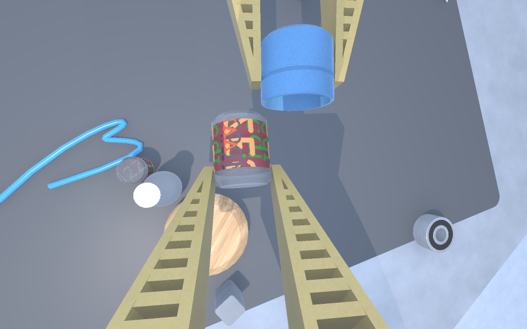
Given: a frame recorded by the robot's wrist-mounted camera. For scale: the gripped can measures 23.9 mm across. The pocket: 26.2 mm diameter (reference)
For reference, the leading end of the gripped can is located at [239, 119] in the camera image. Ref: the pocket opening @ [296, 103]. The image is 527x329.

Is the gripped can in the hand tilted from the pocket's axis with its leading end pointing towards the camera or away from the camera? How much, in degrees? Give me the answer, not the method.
11° away
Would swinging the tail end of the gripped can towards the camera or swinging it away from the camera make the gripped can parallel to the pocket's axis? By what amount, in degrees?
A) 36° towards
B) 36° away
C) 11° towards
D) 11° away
D
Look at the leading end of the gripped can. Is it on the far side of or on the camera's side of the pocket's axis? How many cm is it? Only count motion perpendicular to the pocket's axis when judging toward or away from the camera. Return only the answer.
0.7 cm to the far side
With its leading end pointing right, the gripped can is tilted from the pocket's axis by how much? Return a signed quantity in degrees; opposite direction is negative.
-3
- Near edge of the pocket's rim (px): [301, 94]
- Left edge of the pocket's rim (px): [264, 104]
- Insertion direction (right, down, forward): [-0.03, -1.00, -0.02]
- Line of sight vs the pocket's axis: 77°
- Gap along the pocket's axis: 0.4 cm
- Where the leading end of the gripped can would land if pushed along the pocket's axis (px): [238, 109]
